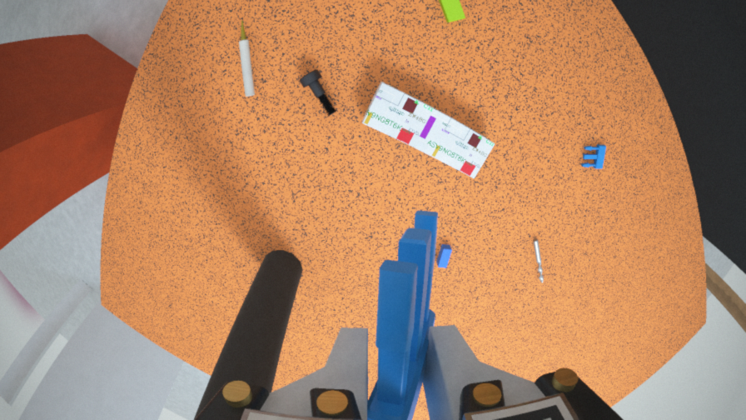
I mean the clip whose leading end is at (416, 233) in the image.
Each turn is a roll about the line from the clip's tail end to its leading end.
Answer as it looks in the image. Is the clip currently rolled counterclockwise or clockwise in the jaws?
clockwise
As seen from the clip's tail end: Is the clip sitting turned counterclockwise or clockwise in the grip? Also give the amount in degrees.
18 deg counterclockwise
